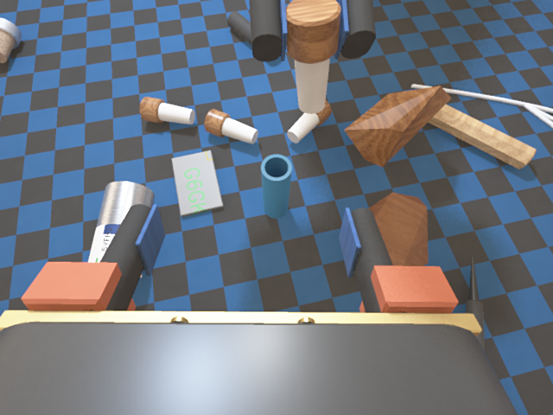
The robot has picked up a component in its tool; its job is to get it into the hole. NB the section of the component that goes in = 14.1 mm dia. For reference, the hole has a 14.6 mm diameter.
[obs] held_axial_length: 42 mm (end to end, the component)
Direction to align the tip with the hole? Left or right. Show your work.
Tip at [311, 104], hole at [276, 167]
Gap along the axis ≈ 51.9 mm
Pushed straight in, it lands at [302, 166]
Its miss has a component of 25.6 px right
Scale that way ≈ 1.63 px/mm
Offset = 25.6 / 1.63 = 15.7 mm
So: Left
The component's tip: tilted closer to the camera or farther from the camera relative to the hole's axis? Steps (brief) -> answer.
If it were straight, the component would be seen about 44° from end-on
It's seen about 49° from end-on
Its upper end leans 49 - 44 = 5° farther from the camera, so its tip points closer to the camera
So: Closer
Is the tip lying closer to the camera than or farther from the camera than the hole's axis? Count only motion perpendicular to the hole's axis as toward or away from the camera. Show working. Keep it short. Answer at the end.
Tip at [311, 104], hole at [276, 167]
Gap along the axis ≈ 51.9 mm
Pushed straight in, it lands at [302, 166]
Its miss has a component of 3.3 px farther from the camera
Scale that way ≈ 1.39 px/mm
Offset = 3.3 / 1.39 = 2.4 mm
So: Farther
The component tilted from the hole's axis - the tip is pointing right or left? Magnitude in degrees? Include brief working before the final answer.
Tip at [311, 104]
30 mm back along its center line: [312, 41]
If it were straight, that would be at [320, 47]
The difference has a component of 8.8 px left
At about 2.64 px/mm, that's 8.8 / 2.64 = 3.3 mm
Its upper end leans asin(3.3 / 30) = 6° that way, so its tip points right
So: 6 degrees right
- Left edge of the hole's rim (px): [264, 166]
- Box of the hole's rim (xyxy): [264, 157, 288, 177]
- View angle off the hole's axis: 33 degrees
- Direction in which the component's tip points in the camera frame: [0.09, 0.50, 0.86]
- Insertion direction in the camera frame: [-0.01, 0.40, 0.92]
